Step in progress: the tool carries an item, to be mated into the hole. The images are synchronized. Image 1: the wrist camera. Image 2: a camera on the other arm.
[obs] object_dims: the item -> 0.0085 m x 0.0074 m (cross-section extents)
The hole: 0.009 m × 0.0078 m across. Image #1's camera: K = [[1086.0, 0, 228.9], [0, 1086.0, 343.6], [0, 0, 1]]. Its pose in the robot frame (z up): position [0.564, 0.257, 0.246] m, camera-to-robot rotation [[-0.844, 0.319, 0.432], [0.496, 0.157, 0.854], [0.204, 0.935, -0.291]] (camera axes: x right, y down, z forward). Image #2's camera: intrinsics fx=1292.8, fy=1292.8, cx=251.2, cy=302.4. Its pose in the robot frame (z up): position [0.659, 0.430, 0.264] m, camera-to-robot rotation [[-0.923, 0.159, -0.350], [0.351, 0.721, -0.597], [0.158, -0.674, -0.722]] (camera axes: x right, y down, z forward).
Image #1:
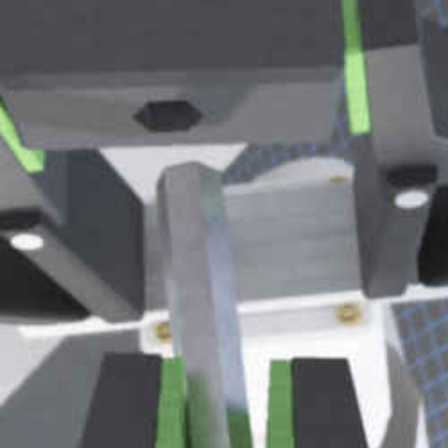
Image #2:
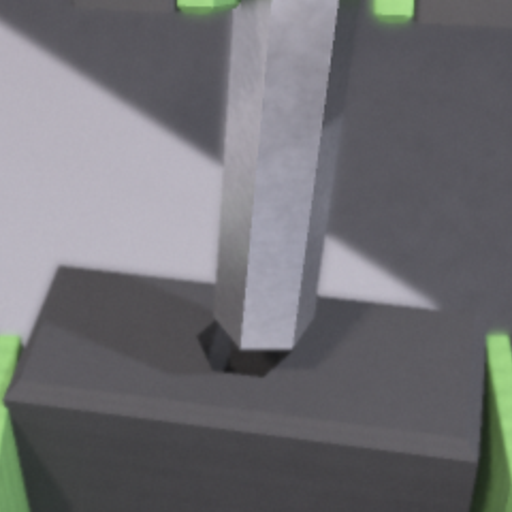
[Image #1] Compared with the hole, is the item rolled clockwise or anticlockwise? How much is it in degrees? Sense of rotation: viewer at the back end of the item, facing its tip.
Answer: 13° anticlockwise

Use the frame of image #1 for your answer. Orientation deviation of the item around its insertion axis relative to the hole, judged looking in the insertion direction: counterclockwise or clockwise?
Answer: counterclockwise

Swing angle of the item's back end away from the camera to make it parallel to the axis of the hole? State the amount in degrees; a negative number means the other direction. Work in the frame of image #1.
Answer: 0

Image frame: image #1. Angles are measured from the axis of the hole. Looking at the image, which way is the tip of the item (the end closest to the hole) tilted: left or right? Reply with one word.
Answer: left

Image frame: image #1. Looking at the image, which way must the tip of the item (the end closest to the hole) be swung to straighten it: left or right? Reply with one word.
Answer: right

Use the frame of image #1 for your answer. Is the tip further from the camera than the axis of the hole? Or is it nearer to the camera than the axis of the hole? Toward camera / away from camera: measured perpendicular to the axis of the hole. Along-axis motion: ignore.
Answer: Further

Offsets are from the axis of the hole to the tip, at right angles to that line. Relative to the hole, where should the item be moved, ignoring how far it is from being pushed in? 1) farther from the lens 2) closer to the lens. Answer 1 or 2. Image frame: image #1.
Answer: 2

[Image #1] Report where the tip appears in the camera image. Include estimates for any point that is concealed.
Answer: (187, 174)

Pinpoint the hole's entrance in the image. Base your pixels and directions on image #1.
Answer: (168, 116)

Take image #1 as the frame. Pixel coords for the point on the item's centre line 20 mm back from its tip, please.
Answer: (204, 325)

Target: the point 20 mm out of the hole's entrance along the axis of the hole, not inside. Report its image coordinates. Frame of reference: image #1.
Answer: (171, 267)

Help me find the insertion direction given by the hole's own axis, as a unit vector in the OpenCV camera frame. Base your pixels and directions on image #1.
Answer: [-0.04, -0.95, 0.30]

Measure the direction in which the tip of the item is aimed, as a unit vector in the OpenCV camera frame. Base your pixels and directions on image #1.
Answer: [-0.11, -0.95, 0.29]

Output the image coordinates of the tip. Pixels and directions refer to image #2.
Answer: (263, 320)

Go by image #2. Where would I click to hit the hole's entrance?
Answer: (245, 342)

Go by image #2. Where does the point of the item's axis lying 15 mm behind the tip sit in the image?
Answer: (277, 184)

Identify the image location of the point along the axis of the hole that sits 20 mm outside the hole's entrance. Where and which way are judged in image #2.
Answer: (242, 166)

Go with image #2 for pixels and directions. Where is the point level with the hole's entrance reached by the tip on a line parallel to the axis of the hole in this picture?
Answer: (263, 370)

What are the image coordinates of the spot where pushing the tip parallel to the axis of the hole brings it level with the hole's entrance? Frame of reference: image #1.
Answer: (186, 128)

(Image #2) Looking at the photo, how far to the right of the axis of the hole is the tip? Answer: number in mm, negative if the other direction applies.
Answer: 2

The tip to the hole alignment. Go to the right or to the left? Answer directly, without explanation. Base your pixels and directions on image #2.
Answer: Left
